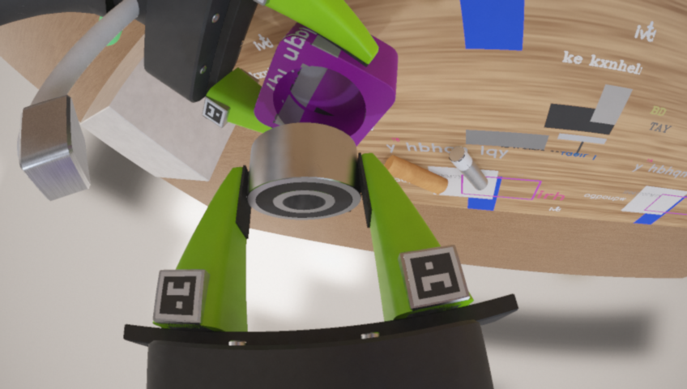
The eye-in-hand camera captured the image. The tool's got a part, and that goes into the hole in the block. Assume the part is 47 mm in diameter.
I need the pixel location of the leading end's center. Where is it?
(303, 154)
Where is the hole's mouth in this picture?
(318, 107)
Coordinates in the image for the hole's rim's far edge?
(306, 138)
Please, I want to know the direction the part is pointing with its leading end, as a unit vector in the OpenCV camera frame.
[-0.06, -0.92, 0.38]
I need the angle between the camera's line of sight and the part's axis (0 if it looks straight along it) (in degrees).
59.4°
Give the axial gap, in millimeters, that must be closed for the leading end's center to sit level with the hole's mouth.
28.5 mm
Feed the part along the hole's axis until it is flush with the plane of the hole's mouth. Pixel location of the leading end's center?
(318, 114)
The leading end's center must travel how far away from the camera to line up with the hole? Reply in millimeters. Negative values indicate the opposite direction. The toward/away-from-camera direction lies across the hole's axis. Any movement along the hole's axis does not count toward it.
-4.1
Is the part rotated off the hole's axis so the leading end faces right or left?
left
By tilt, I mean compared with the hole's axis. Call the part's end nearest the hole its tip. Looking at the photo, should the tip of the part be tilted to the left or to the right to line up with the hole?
To the right.
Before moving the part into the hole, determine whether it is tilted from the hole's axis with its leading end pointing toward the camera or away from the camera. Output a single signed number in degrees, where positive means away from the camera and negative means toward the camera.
-7.5
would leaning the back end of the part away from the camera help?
no
